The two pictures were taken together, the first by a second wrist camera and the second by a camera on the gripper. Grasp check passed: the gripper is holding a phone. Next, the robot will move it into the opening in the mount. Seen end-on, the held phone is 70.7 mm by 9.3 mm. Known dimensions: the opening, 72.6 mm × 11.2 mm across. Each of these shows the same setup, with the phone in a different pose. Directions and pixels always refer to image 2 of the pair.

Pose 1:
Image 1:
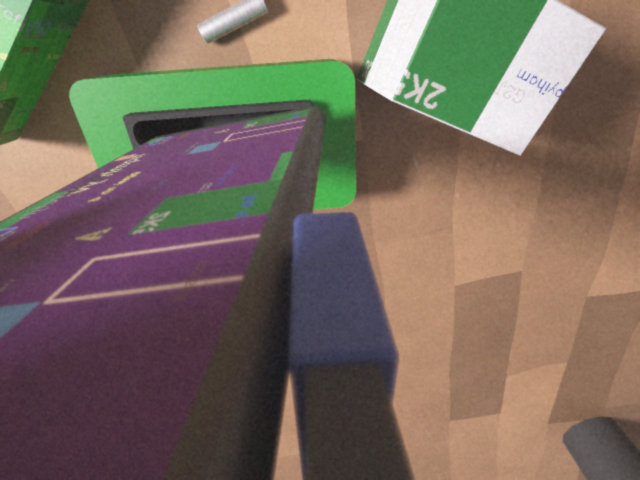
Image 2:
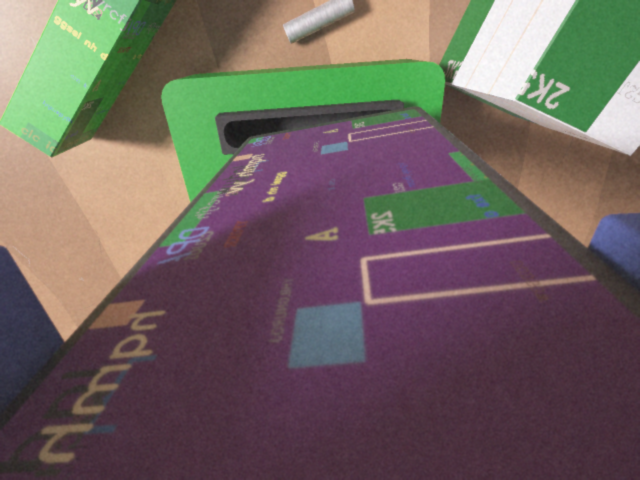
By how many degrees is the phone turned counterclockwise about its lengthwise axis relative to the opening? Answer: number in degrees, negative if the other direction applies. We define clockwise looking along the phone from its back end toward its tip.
+7

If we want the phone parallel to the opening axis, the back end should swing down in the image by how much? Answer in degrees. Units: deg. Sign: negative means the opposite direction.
-1

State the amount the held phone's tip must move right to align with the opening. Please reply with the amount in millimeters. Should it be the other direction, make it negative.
-8.0

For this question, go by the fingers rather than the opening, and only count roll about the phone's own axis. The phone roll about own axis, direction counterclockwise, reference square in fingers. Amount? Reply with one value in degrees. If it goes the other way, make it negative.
+9

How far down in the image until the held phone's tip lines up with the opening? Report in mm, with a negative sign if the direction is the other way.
+0.3

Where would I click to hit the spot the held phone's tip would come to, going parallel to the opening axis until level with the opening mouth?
(330, 128)

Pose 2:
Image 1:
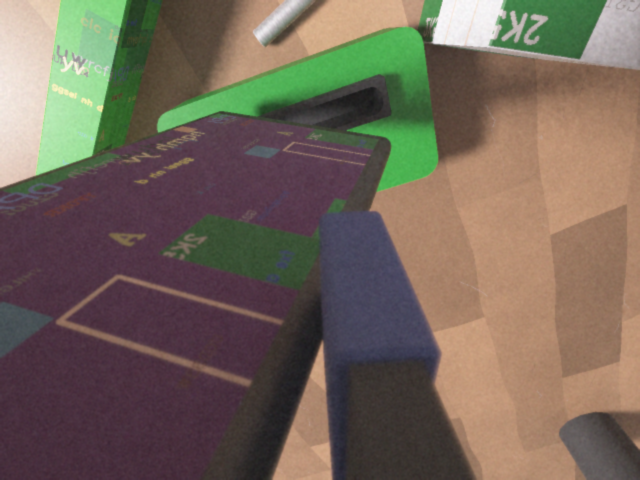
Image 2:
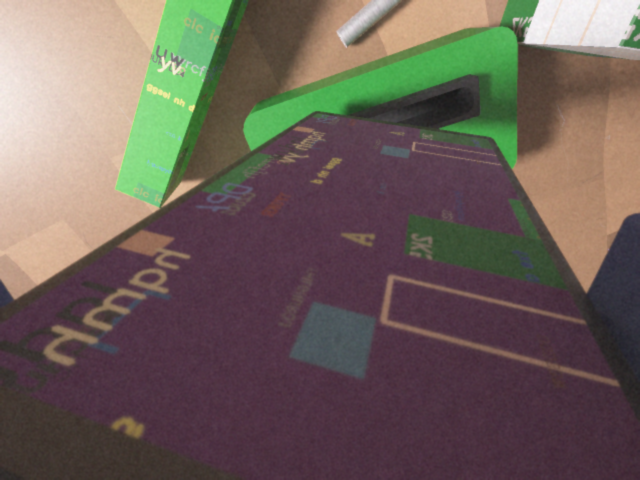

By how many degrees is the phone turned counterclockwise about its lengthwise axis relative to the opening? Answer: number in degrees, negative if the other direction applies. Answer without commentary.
-22

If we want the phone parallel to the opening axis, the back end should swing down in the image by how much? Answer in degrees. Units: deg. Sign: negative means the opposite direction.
0

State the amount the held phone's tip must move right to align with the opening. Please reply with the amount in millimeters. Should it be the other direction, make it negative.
+0.1

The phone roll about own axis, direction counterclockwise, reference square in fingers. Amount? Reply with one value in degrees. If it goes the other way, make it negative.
-7

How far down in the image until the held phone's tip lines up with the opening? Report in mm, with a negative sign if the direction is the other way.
+0.3

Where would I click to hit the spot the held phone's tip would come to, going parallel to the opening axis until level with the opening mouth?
(387, 125)
